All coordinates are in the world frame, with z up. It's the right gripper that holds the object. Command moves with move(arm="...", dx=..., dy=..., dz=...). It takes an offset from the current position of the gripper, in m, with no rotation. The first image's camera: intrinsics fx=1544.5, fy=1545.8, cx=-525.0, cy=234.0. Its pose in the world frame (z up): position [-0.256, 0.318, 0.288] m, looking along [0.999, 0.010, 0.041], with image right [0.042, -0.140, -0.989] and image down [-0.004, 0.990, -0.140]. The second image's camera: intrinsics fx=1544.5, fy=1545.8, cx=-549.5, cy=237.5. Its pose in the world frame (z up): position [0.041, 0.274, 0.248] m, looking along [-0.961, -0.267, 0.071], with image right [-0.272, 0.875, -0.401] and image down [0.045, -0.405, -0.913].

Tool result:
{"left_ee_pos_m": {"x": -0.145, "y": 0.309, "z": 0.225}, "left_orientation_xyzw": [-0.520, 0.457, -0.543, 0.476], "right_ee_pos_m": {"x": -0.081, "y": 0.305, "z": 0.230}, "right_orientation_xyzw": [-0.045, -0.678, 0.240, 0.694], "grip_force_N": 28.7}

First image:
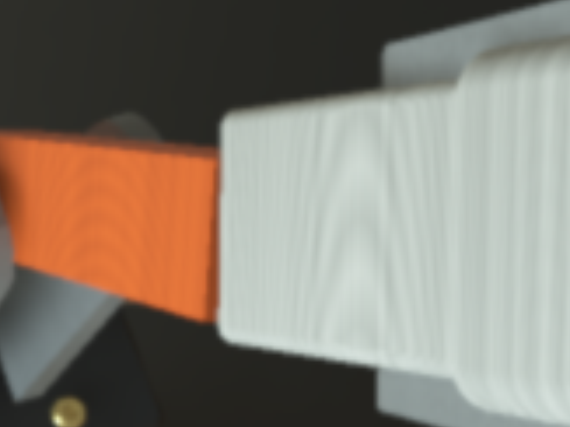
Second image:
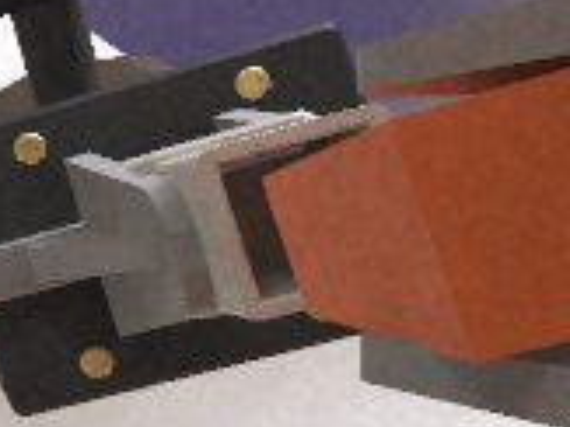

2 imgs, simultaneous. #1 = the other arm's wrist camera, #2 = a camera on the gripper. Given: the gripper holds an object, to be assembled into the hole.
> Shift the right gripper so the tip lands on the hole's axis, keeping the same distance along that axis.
move(arm="right", dx=0.000, dy=-0.001, dz=0.002)
